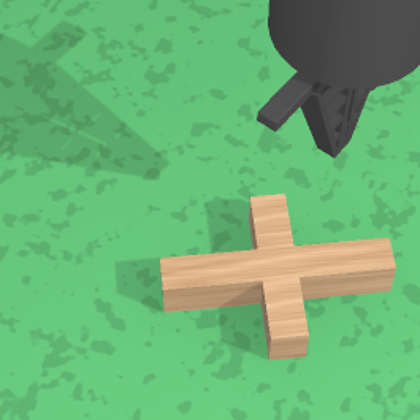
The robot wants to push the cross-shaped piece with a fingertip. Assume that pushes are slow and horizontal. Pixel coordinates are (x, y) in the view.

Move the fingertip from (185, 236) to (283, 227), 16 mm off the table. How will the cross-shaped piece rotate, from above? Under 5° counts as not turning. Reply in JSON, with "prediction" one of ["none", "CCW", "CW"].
{"prediction": "CW"}
